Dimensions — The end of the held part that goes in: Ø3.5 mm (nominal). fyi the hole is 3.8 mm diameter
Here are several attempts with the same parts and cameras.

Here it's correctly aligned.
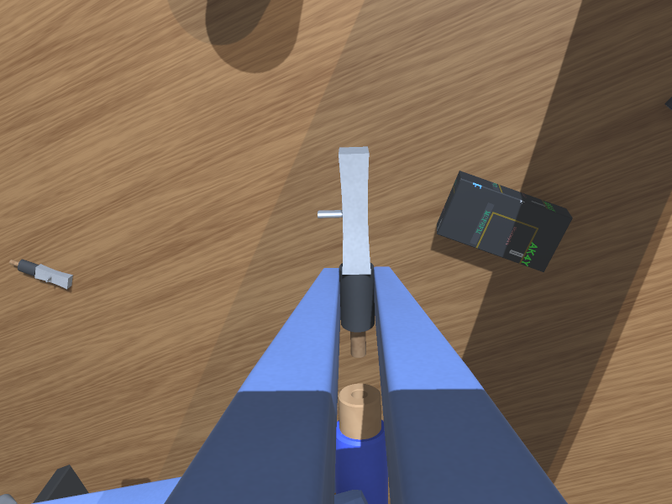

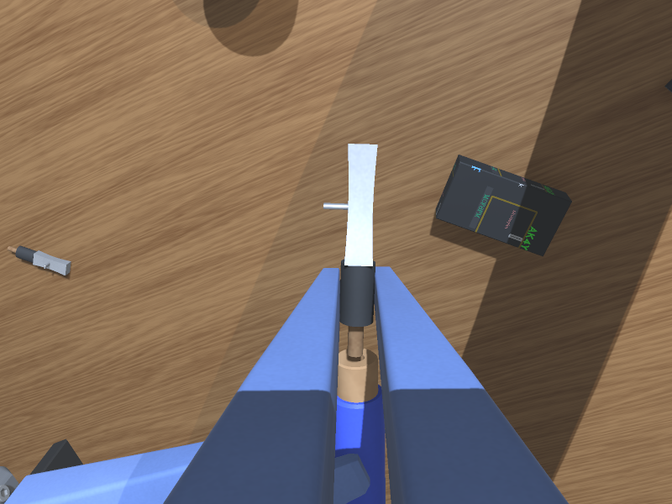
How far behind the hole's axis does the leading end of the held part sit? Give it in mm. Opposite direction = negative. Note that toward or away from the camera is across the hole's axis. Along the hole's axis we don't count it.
-4
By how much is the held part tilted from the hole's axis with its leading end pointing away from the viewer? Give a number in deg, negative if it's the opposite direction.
-9
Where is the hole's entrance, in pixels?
(356, 357)

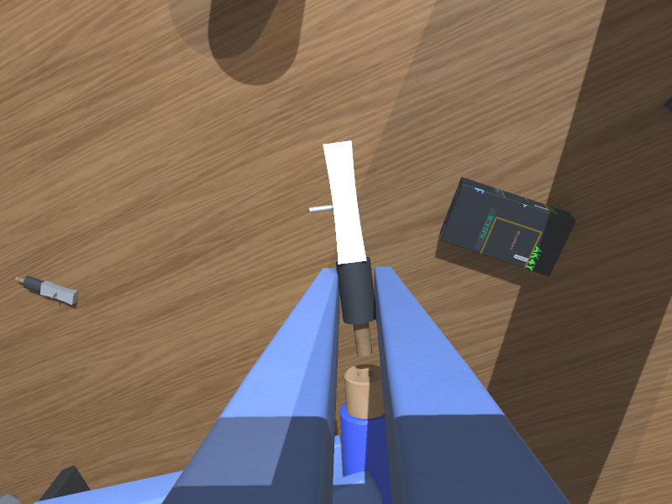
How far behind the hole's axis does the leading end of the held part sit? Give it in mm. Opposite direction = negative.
-4
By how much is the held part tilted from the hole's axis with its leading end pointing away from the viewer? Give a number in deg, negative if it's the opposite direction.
-10
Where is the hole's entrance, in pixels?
(365, 373)

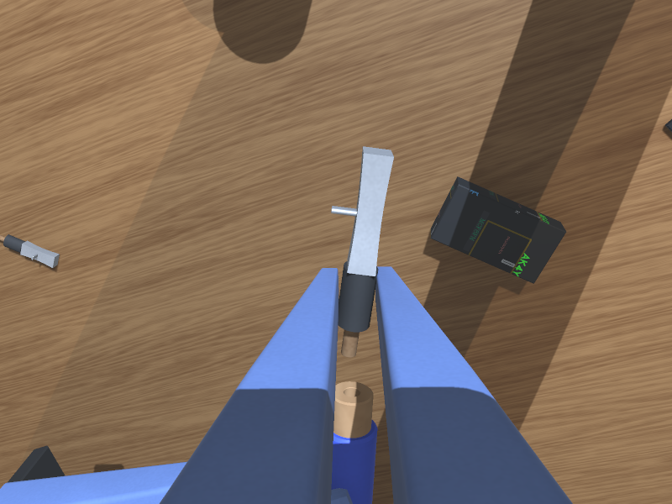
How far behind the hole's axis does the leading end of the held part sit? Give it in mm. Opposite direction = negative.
1
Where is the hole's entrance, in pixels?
(351, 392)

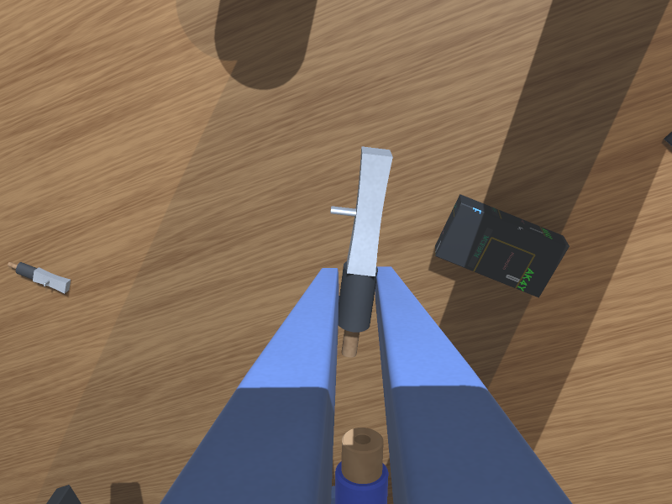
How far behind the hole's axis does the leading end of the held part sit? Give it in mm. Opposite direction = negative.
0
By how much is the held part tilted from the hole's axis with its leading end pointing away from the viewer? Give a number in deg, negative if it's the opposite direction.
0
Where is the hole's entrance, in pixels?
(362, 438)

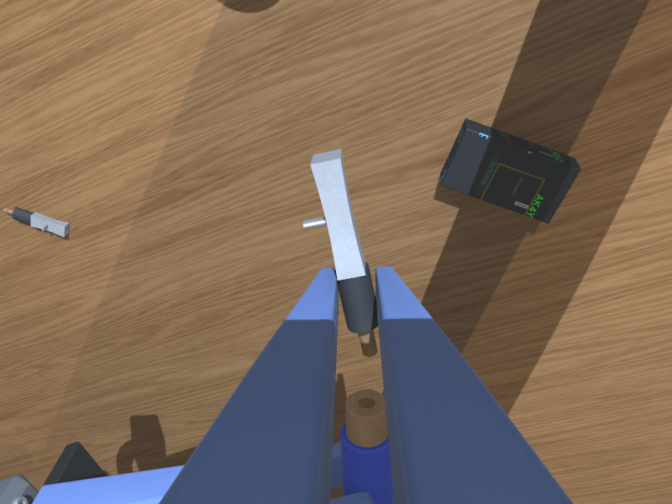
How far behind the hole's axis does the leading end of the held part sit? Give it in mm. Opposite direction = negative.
4
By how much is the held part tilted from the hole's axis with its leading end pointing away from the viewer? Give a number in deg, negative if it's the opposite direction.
-5
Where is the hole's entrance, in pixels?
(366, 402)

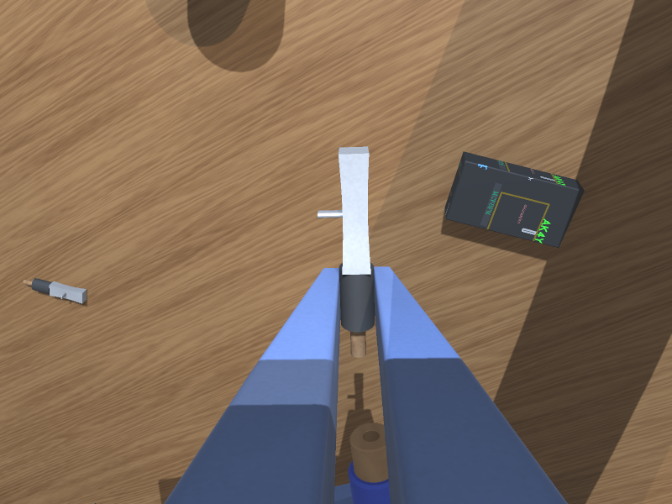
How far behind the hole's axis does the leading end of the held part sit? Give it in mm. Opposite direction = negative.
7
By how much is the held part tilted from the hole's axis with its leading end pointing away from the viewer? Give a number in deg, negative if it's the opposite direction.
-3
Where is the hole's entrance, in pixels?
(371, 435)

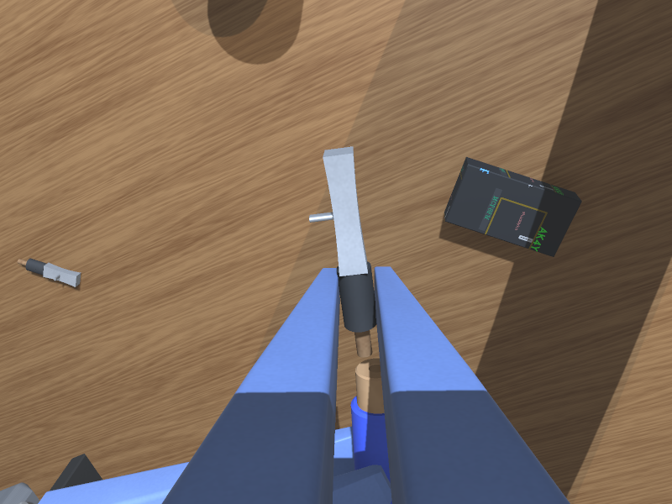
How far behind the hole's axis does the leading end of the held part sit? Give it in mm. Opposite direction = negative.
-1
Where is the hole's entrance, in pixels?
(376, 367)
